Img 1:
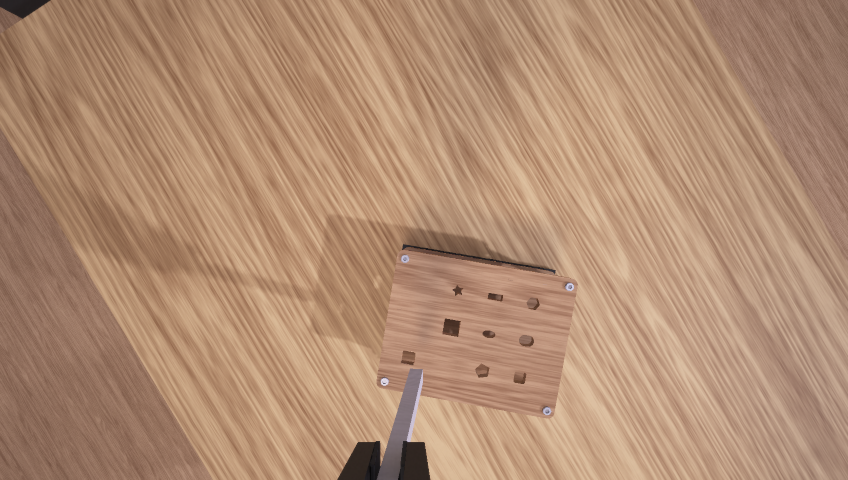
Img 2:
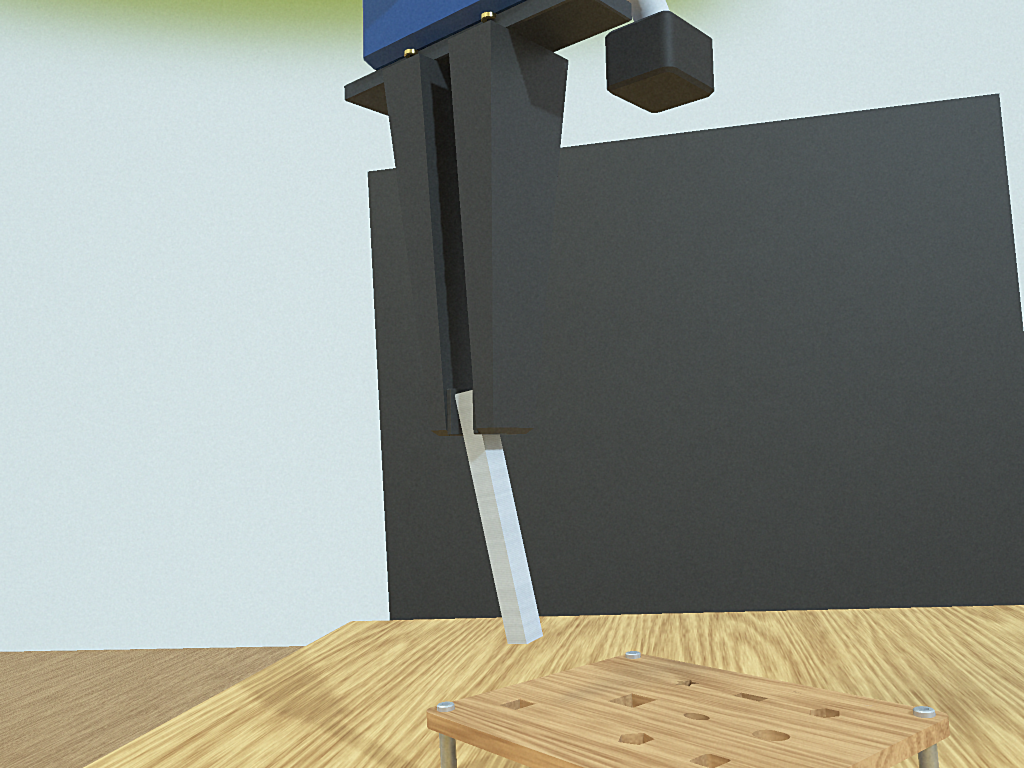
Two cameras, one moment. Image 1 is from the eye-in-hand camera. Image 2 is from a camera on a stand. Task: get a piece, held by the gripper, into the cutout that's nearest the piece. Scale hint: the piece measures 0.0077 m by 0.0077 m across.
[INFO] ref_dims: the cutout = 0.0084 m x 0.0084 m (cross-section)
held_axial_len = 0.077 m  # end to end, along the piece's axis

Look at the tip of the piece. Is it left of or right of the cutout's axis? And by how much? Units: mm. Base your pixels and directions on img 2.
right, 4 mm

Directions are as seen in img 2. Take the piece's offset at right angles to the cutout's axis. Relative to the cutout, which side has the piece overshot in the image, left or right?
Right

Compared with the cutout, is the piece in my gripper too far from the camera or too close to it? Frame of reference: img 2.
It's too close to the camera.

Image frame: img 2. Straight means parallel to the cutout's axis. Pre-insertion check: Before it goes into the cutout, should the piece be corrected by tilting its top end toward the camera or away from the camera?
Its top end should be tilted 2° away from the camera.

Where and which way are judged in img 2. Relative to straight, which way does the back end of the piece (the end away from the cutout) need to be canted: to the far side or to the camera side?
Far side

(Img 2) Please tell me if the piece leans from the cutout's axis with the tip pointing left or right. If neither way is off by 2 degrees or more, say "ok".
right

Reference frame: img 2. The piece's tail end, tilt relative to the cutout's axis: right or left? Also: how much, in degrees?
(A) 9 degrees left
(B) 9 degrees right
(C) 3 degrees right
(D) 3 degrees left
A
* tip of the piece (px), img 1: [416, 374]
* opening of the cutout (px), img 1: [408, 357]
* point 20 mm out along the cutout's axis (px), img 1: [405, 371]
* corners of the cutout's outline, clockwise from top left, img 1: [402, 350], [415, 352], [413, 365], [400, 362]
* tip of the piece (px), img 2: [525, 639]
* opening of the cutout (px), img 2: [517, 703]
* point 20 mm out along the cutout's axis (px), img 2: [513, 637]
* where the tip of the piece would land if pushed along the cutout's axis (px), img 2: [529, 708]
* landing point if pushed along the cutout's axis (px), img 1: [418, 361]

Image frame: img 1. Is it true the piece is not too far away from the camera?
No

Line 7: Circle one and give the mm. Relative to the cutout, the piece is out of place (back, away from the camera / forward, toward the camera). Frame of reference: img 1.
Back, away from the camera, 1 mm
